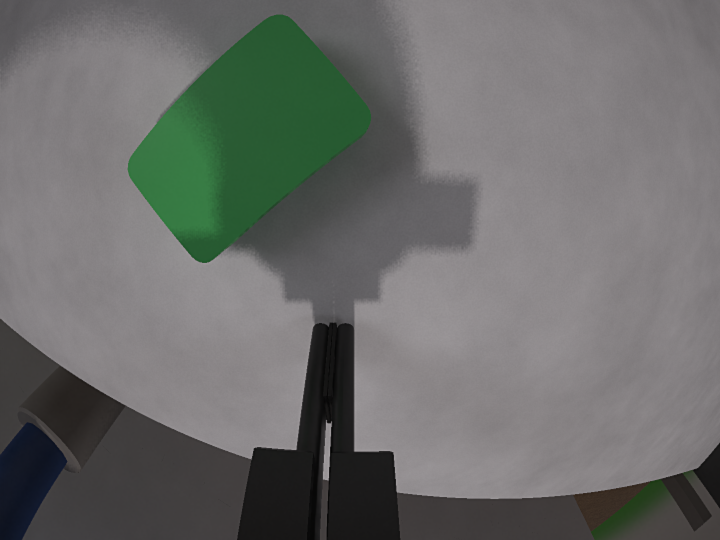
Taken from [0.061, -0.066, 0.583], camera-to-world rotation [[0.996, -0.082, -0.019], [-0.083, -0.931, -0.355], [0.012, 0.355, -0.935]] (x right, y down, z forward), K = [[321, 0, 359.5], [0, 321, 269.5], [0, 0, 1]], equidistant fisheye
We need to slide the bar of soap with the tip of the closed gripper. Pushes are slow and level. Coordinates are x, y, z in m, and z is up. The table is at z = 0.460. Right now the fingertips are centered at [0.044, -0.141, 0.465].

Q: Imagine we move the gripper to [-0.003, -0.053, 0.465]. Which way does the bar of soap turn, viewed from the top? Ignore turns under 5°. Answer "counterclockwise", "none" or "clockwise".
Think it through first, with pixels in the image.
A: The push goes from [334, 338] to [191, 146].
In the image, it goes mostly up.
The center of mass is at [243, 140]. Projected to the push's height, it's at [249, 141].
The push's line passes left of the center of mass.
Pushing up, left of the center of mass, turns it clockwise.
Answer: clockwise
